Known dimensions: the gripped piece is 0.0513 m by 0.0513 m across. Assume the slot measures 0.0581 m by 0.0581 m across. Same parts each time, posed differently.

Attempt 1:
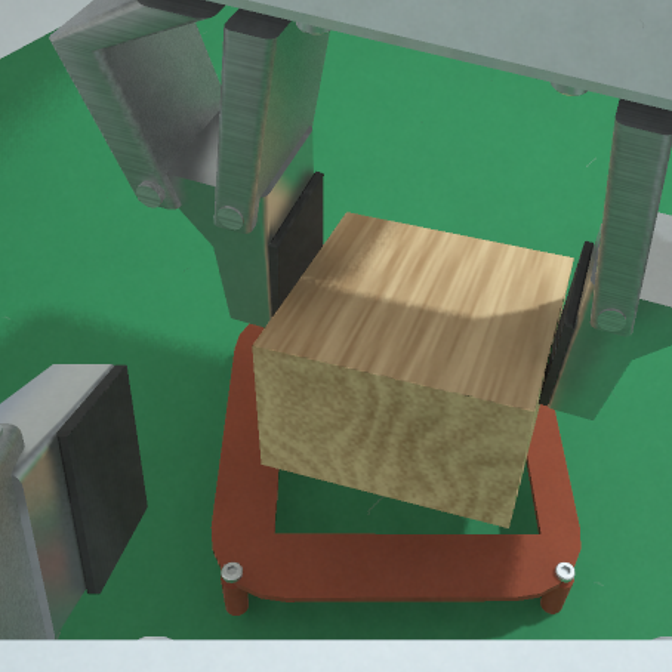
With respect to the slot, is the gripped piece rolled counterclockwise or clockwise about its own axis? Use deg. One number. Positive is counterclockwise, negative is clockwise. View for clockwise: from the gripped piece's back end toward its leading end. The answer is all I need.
-19

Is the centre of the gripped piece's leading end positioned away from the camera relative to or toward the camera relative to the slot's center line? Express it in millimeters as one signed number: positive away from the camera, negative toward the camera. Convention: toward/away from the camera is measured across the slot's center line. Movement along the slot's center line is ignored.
-7.4

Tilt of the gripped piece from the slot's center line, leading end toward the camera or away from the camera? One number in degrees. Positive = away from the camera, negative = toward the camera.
-7

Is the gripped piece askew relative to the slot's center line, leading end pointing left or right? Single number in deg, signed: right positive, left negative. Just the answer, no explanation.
+2

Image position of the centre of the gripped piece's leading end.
(416, 412)

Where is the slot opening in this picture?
(404, 430)

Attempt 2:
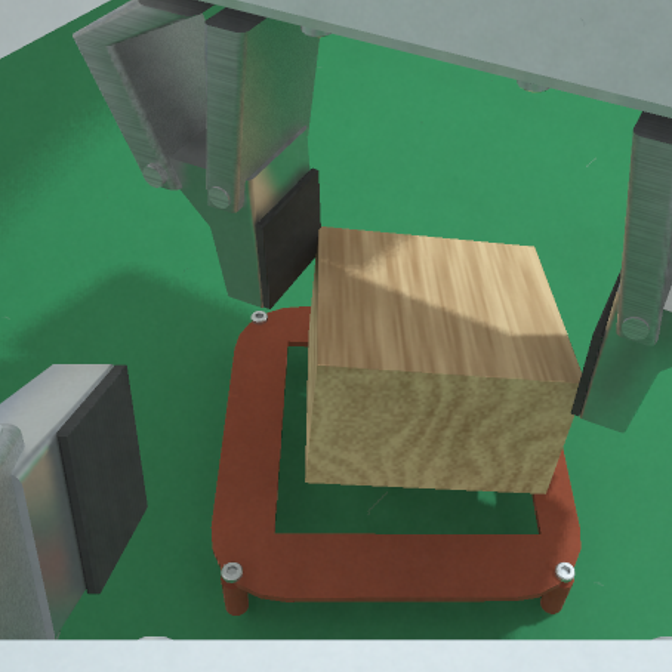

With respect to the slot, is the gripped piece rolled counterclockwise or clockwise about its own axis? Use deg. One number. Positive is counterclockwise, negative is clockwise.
+1

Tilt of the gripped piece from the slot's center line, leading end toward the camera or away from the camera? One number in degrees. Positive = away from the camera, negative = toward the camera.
-9

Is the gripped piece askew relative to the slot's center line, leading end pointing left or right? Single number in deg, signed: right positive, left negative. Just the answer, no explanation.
-3

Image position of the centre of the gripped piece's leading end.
(417, 408)

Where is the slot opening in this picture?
(404, 430)

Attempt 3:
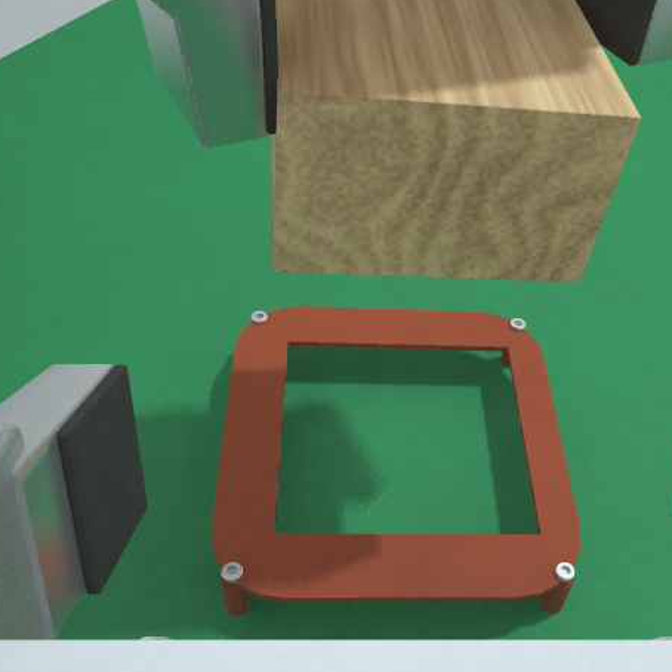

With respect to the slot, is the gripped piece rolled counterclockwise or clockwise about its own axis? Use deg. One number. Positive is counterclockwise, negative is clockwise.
+4

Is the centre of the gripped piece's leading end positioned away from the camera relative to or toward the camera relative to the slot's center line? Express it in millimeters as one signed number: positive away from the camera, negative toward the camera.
+3.3

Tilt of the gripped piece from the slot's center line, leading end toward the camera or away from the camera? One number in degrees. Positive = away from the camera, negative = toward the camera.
-1

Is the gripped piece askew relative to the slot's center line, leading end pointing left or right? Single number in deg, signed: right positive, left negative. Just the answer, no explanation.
-3

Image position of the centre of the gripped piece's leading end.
(413, 186)

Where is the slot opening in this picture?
(404, 430)
